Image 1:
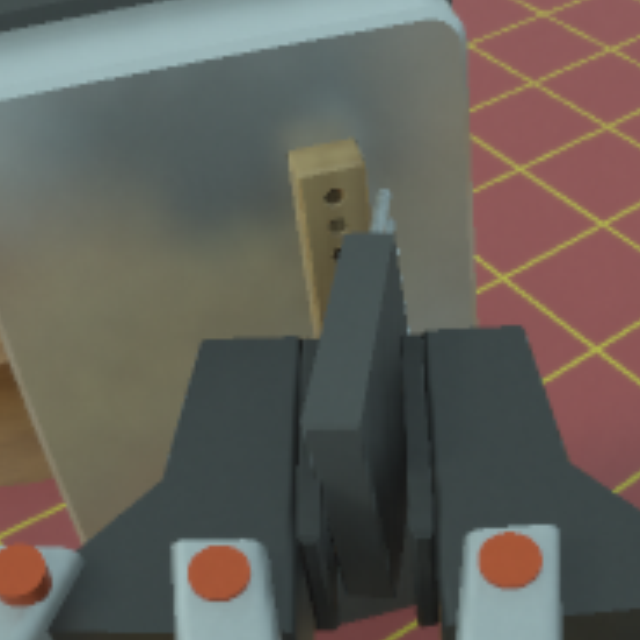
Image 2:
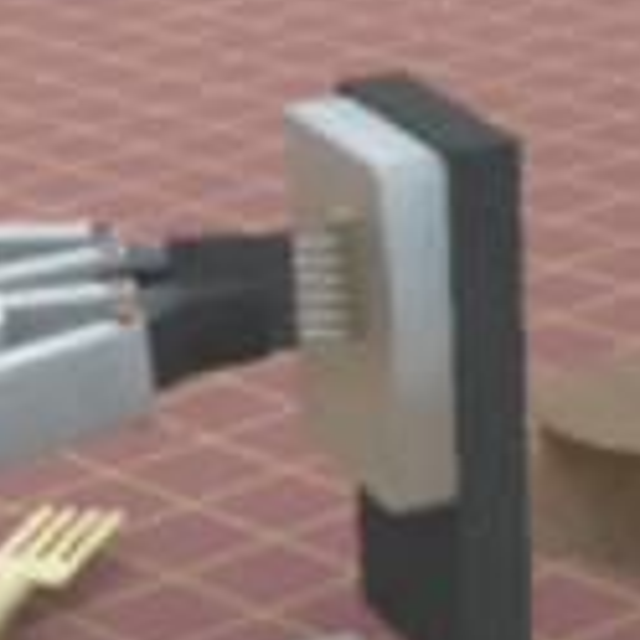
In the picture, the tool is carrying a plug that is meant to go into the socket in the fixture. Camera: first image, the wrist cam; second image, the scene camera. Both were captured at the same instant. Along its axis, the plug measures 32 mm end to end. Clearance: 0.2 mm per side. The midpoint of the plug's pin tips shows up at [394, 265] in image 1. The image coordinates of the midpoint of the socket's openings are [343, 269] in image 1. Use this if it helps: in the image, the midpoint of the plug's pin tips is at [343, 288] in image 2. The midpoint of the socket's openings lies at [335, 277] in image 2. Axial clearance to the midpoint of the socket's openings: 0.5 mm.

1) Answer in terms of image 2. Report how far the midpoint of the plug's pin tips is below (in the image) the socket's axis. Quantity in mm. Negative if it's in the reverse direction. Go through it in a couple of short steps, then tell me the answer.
Tip at [343, 288], socket at [335, 277]
Gap along the axis ≈ 0.5 mm
Pushed straight in, it lands at [345, 287]
Its miss has a component of 11.6 px down in the image
Scale that way ≈ 5.4 px/mm
Offset = 11.6 / 5.4 = 2.1 mm
Answer: +2.1
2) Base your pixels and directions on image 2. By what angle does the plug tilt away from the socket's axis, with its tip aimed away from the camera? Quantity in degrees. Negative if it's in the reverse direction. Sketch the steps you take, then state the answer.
If it were straight, the plug would be seen about 70° from end-on
It's seen about 90° from end-on
Its rear end leans 90 - 70 = 20° farther from the camera, so its tip points closer to the camera
Answer: -20
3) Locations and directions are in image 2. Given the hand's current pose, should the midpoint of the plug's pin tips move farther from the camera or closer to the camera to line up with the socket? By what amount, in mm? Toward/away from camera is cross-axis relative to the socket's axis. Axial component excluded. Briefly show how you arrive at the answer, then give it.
Image 2: tip at [343, 288], socket at [335, 277]
Image 1: tip at [394, 265], socket at [343, 269]
Let g be the gap along the axis, d the offset away from image 2's camera, and s the offset downward in image 2
s ≈ 2.1 mm
In image 2 it looks -1.1 mm out along the axis: 0.94 g + 0.34 d = -1.1
In image 1 it looks 5.0 mm across the axis (right is positive): -0.99 d + 0.16 s = 5.0
Solving: g = 0.5 mm, d = -4.7 mm
Answer: farther, 4.7 mm
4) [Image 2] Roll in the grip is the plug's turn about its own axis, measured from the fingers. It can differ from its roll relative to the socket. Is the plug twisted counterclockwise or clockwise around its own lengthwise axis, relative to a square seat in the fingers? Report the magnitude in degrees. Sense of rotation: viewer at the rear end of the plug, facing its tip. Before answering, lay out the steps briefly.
Across its tip, its midline runs from [340, 239] to [345, 335]
Square in the fingers, that would run from [340, 241] to [345, 334]
So it's rolled about 4° counterclockwise
Answer: counterclockwise, 4 degrees
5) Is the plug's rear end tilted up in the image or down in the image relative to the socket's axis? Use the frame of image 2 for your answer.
up
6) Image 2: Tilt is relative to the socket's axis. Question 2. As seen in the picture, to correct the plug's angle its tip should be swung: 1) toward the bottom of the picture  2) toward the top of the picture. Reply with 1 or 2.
2
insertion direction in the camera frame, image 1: [-0.33, -0.51, 0.80]
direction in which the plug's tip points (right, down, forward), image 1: [0.04, -0.54, 0.84]
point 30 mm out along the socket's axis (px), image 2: [184, 303]
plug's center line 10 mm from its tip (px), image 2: [289, 290]
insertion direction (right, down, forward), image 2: [0.92, -0.20, 0.35]
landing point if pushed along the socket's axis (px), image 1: [393, 262]
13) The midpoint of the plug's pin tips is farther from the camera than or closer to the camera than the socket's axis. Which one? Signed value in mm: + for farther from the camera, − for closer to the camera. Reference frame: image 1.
+1.6
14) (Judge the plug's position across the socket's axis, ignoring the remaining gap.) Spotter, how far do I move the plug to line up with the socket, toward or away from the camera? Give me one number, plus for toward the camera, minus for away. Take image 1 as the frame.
+1.6 mm
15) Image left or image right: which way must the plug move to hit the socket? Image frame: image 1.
Image left
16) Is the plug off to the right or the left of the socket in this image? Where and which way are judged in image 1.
The right
